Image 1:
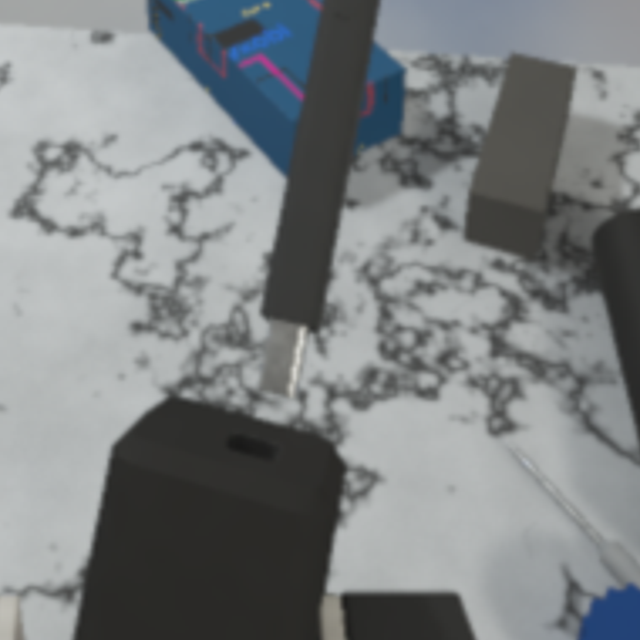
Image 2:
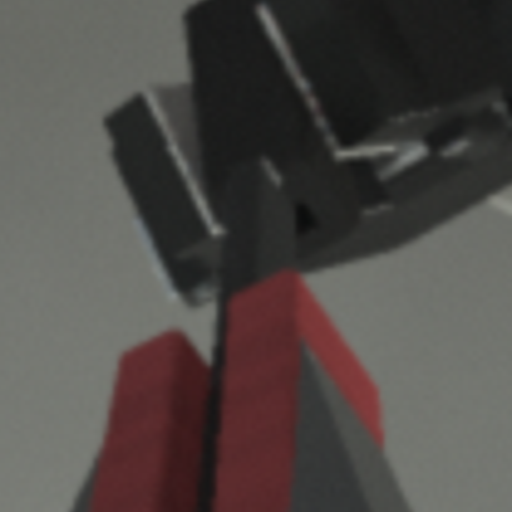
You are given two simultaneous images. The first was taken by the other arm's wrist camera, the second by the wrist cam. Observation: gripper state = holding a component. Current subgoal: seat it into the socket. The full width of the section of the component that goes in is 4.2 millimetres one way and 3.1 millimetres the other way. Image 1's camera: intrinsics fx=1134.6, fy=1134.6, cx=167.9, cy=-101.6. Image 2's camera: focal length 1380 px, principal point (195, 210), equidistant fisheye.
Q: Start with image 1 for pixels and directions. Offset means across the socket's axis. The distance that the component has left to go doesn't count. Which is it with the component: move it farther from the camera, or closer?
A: Move it closer to the camera, 9.7 mm.

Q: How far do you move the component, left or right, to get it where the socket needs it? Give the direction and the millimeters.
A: 1.1 mm left

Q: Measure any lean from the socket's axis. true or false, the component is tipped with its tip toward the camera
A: true
